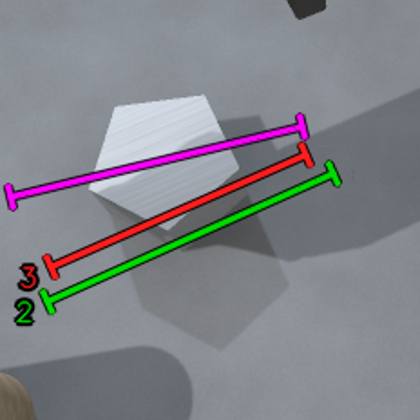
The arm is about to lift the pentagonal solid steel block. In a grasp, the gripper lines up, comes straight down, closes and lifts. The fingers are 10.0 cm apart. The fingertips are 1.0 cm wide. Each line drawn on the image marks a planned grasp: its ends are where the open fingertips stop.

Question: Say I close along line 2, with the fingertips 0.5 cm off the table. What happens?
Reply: A finger catches its edge, and pushes it aside.
